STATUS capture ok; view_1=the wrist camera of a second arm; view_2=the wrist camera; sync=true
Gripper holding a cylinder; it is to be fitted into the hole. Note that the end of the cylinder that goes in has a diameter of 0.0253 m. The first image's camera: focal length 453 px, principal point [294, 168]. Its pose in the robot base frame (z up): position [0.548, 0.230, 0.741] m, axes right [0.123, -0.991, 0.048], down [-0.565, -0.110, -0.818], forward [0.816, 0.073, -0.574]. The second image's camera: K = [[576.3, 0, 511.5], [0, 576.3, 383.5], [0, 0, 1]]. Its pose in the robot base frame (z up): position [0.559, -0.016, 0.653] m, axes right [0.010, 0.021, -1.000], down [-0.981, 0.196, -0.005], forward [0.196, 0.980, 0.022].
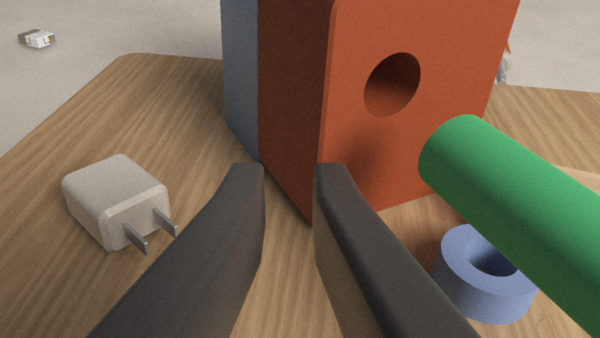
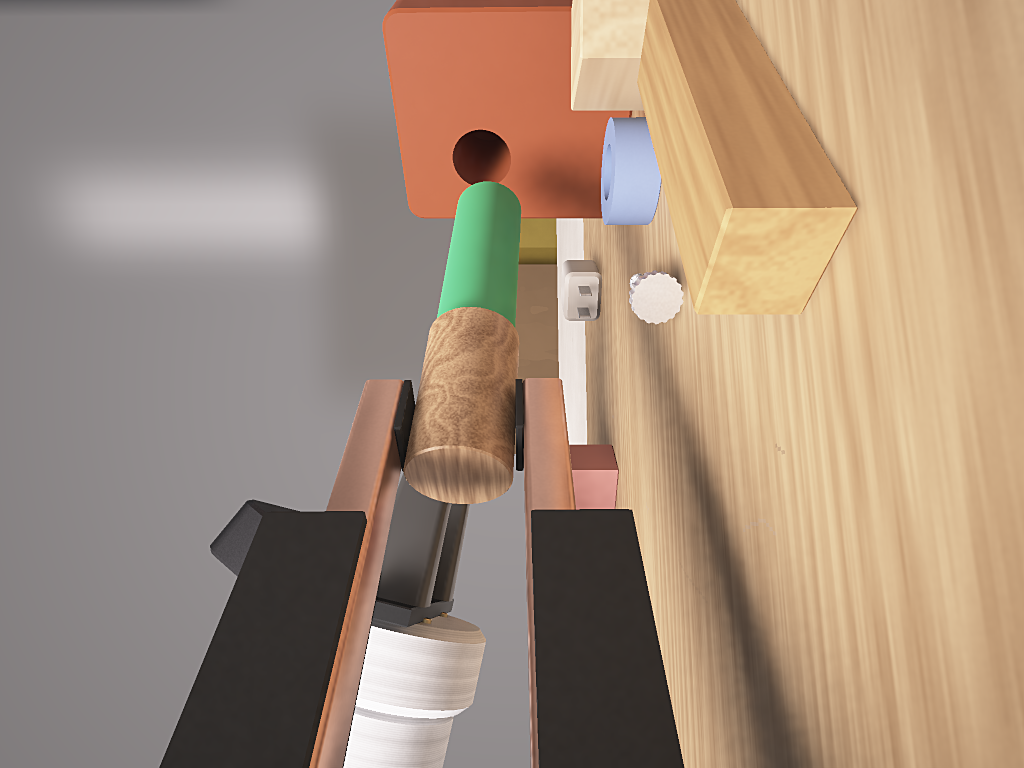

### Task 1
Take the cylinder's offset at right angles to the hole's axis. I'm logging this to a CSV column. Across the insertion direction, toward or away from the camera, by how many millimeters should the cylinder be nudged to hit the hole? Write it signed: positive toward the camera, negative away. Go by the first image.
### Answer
-0.9

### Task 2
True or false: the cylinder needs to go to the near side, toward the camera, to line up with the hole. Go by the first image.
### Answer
False

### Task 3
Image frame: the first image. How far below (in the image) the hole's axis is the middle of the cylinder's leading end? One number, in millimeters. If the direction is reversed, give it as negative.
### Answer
6.5

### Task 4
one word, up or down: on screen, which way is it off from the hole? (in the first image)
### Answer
down

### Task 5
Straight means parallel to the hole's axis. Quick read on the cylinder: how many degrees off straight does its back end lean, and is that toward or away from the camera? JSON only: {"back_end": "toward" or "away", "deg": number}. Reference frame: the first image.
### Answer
{"back_end": "toward", "deg": 5}

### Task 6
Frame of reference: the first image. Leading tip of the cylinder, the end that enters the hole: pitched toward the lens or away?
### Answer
Away
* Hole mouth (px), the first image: [392, 86]
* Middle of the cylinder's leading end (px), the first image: [452, 151]
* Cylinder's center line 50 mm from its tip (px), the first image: [596, 263]
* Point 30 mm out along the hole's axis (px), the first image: [450, 123]
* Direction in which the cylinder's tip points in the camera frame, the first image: [-0.38, -0.53, 0.76]
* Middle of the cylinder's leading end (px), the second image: [489, 210]
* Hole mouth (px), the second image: [481, 159]
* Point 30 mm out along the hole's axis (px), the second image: [477, 191]
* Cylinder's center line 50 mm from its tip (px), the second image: [479, 294]
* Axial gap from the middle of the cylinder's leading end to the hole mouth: 37.5 mm
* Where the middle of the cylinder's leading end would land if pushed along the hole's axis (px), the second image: [493, 169]
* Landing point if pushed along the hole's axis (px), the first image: [380, 100]

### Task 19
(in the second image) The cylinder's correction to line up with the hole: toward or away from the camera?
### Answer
Toward

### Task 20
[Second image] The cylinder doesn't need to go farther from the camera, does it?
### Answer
No, it doesn't.
